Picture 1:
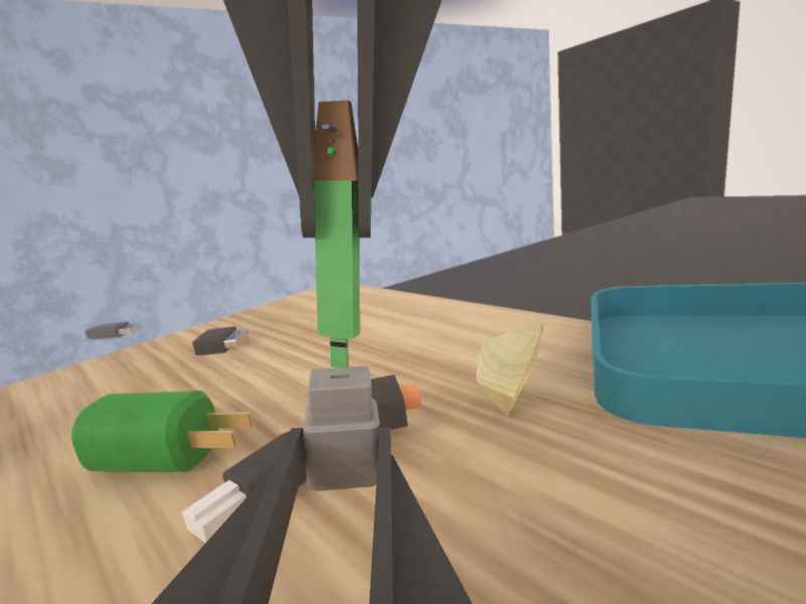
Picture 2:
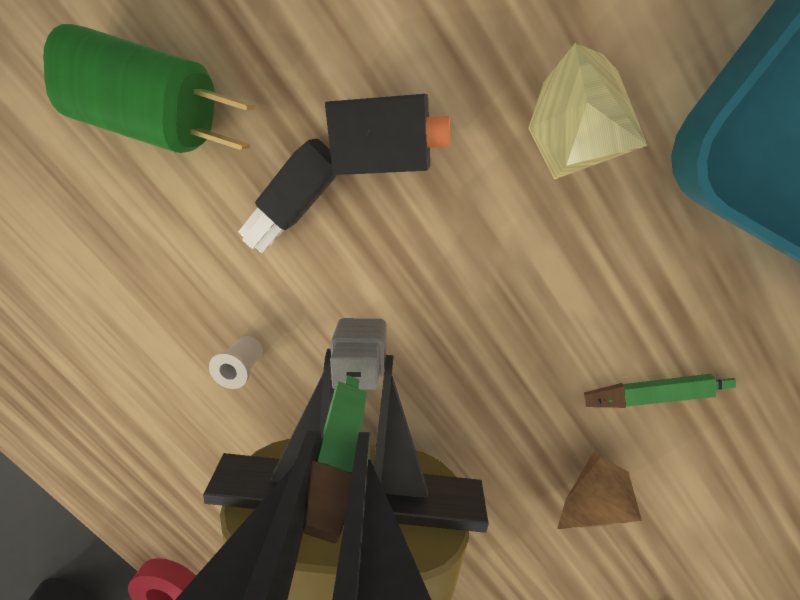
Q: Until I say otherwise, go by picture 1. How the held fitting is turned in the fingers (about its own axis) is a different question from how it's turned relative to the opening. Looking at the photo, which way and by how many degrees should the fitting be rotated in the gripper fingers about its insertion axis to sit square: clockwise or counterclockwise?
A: counterclockwise, 21°
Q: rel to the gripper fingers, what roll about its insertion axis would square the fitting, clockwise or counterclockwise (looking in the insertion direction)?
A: counterclockwise
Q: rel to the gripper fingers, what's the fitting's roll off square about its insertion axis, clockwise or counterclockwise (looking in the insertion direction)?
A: clockwise
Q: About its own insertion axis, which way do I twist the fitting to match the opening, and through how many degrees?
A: Counterclockwise, through 23 degrees.
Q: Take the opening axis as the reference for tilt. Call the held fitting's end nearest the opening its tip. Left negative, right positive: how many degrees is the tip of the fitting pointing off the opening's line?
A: -2°
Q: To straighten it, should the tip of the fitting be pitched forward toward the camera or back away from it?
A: The tip should be pitched back away from the camera.
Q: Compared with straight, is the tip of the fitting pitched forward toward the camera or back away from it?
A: The tip is pitched forward toward the camera.
